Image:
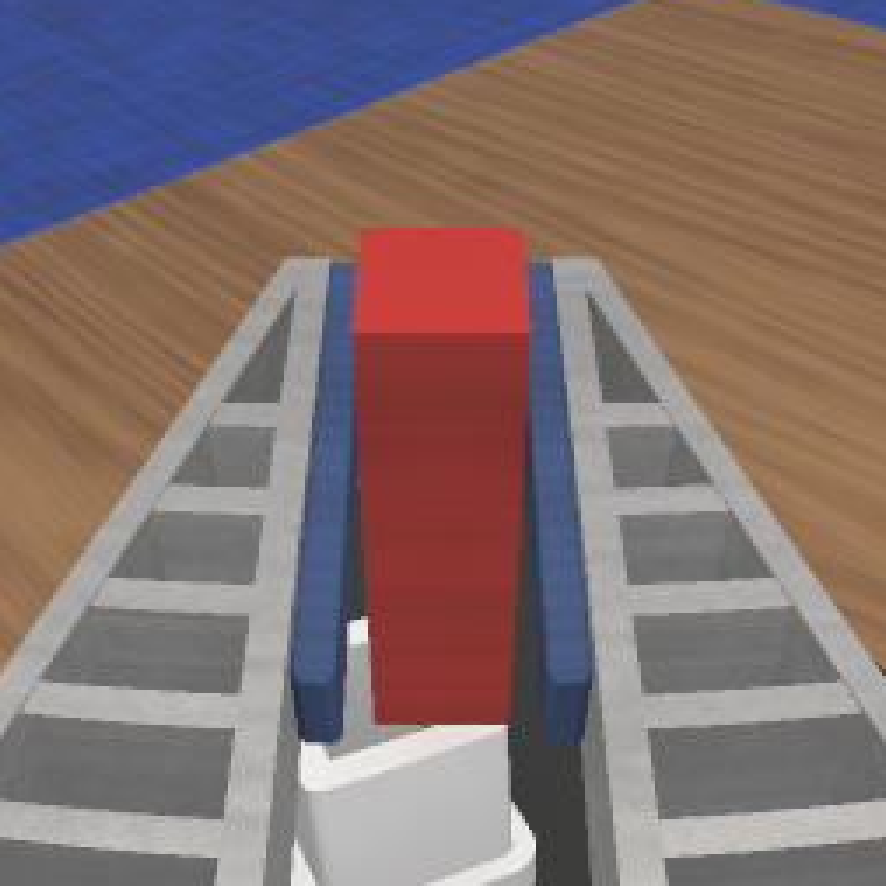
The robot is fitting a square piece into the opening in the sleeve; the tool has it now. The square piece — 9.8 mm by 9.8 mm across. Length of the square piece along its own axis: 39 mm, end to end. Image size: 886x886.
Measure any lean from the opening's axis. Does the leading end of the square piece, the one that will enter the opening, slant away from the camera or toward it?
away
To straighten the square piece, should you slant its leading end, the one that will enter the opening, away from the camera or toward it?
toward
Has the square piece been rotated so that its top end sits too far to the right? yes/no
yes
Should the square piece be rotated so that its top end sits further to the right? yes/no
no
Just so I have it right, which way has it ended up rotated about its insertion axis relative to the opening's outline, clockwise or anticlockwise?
Clockwise
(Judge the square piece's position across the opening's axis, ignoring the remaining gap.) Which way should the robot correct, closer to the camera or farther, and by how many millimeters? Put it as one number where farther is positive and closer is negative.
+3.3 mm
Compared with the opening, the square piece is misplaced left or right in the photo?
Right
